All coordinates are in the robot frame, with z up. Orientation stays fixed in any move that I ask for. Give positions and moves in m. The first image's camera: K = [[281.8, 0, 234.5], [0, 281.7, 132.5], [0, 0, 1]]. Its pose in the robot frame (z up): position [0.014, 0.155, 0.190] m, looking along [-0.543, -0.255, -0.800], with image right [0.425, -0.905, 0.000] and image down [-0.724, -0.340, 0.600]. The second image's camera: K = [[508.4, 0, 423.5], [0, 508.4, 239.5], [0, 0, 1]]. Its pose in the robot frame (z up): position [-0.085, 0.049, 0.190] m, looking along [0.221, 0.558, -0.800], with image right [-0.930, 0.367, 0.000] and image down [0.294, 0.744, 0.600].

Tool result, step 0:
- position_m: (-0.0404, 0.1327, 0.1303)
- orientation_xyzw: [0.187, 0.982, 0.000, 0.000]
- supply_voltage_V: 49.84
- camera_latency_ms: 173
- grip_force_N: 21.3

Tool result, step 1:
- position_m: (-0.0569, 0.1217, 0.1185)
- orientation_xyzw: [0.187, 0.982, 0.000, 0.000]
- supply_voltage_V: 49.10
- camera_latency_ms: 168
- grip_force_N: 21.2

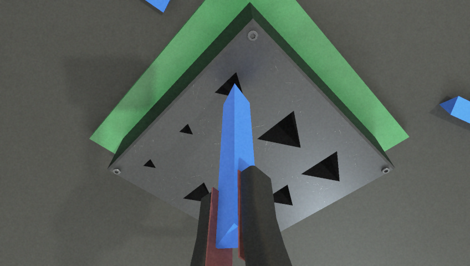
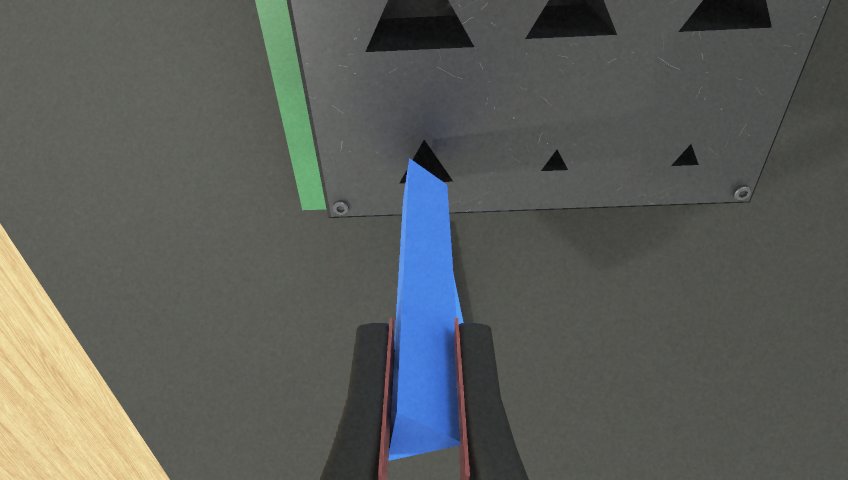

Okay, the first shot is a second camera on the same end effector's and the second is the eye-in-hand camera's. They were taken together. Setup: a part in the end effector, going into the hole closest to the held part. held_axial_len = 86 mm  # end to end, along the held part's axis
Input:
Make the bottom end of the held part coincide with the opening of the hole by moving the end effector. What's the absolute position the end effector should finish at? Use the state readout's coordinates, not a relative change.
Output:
(-0.0580, 0.1237, 0.1080)
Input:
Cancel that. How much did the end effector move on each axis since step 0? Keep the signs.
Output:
(-0.0165, -0.0110, -0.0118)
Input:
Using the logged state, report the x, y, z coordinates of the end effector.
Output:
(-0.0569, 0.1217, 0.1185)
